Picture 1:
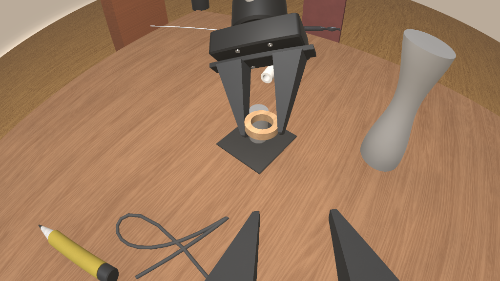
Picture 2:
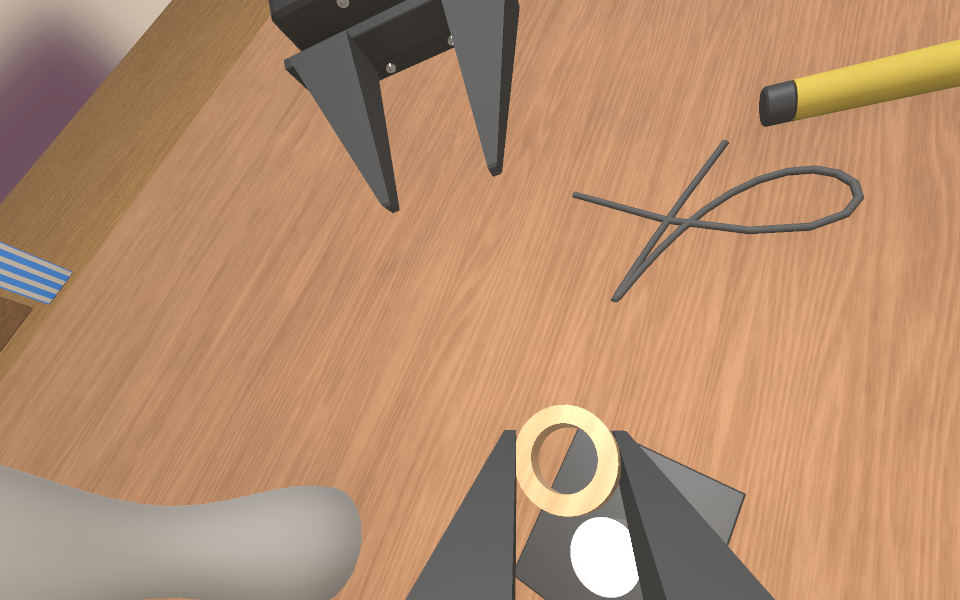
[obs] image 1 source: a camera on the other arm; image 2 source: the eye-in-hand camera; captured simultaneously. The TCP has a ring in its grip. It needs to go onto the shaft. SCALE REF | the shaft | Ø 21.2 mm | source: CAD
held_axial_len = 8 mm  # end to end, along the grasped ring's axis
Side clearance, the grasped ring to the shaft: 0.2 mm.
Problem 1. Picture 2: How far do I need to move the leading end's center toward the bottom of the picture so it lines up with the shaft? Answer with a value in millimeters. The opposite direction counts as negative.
+27.7
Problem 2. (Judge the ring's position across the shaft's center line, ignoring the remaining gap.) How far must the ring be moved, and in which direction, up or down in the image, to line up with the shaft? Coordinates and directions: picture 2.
27.7 mm down
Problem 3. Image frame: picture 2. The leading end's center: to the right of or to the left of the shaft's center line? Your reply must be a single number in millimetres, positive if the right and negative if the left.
-7.7
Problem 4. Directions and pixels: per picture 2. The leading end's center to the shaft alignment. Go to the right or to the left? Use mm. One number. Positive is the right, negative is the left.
+7.7
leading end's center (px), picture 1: (261, 128)
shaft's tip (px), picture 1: (258, 110)
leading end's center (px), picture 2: (569, 460)
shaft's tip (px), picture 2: (604, 555)
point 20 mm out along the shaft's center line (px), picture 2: (592, 560)
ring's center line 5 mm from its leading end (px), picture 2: (565, 458)
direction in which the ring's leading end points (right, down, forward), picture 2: [0.40, 0.39, 0.83]
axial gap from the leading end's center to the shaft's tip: 2.4 mm
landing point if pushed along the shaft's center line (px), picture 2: (571, 461)
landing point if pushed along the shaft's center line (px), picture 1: (261, 129)
